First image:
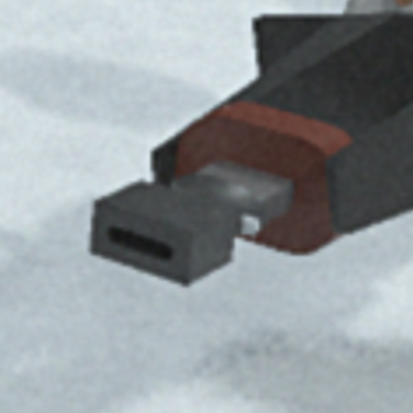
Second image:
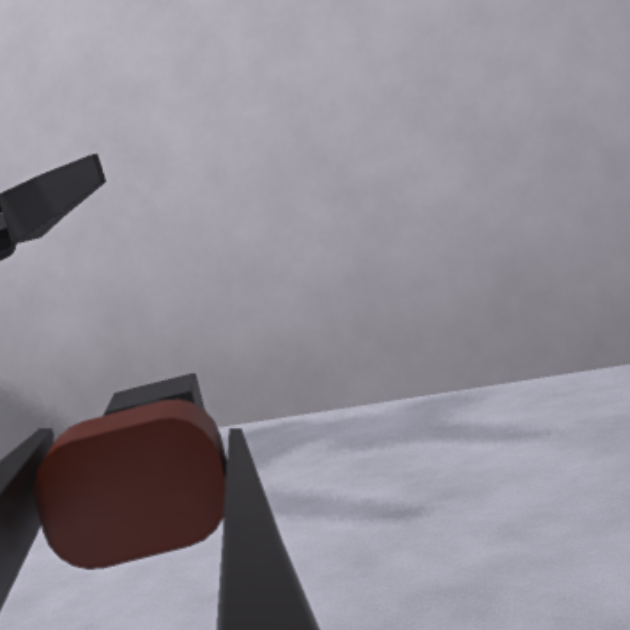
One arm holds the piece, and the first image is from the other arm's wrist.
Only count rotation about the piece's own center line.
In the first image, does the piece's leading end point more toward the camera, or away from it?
toward

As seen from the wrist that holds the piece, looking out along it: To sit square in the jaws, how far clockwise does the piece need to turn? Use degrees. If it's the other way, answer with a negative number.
14

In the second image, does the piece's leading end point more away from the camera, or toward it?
away

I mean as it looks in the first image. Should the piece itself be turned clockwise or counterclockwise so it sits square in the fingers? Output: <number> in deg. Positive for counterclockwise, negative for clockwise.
14
